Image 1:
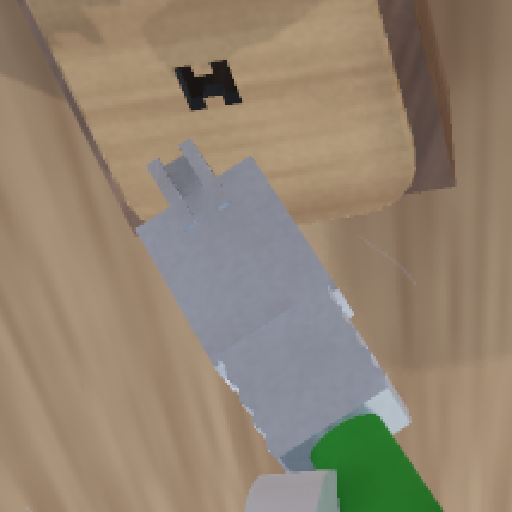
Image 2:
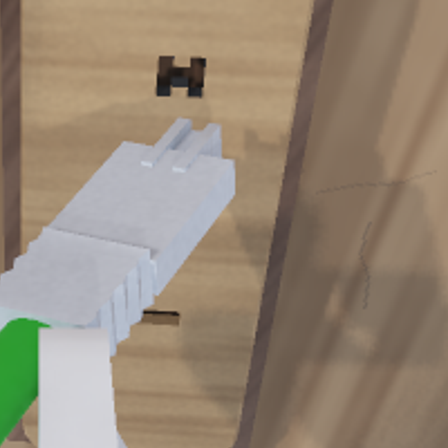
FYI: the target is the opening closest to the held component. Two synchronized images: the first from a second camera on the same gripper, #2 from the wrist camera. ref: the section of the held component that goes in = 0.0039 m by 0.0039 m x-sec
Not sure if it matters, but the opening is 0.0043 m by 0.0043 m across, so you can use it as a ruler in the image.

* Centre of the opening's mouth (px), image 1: (208, 85)
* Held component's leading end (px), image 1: (179, 167)
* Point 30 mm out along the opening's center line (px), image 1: (193, 379)
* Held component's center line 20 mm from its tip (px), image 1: (287, 343)
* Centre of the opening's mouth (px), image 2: (180, 77)
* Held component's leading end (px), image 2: (201, 140)
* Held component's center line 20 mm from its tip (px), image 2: (96, 267)
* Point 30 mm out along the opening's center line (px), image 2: (175, 306)
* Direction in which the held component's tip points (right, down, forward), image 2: [0.48, -0.63, 0.61]
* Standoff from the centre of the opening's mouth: 9 mm
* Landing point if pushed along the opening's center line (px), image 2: (201, 79)
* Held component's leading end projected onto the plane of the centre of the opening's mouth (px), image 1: (184, 88)
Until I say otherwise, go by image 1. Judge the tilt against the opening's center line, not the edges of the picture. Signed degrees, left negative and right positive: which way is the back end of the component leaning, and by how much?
+24°
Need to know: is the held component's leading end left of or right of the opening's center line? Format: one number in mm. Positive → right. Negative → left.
-2
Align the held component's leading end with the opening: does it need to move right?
Yes
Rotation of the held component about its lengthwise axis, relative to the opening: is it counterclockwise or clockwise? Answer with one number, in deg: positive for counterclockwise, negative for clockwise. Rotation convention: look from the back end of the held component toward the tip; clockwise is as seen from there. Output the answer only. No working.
9
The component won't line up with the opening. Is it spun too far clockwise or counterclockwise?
It's spun 9° too far counterclockwise.
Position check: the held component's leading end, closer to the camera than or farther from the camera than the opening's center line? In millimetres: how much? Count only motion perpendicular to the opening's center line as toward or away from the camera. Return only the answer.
1 mm farther
